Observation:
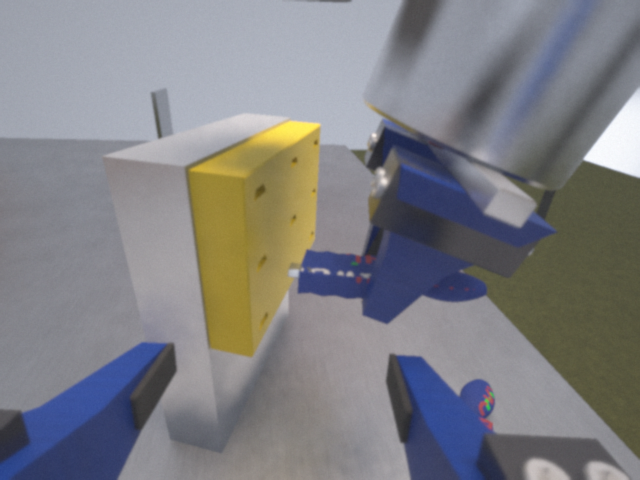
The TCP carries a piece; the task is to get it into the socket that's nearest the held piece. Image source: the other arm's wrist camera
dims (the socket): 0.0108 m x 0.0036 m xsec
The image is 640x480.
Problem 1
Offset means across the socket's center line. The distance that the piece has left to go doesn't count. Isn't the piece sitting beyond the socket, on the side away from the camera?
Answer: Yes
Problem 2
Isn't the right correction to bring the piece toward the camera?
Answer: Yes
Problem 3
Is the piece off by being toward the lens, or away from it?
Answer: Away from the lens, 8.4 mm.
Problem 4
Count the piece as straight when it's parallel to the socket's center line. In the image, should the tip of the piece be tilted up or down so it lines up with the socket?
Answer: up
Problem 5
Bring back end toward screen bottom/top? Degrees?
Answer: Toward screen bottom, 3.7°
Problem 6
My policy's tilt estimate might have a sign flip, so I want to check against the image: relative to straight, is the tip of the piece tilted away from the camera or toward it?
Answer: The tip is tilted toward the camera.
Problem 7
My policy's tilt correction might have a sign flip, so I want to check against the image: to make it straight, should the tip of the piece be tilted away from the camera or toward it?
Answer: The tip should be tilted away from the camera.
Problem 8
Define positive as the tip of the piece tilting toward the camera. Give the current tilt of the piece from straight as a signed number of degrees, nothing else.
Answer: 6.1
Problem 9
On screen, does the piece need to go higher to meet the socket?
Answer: Yes
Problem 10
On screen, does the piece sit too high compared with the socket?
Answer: No
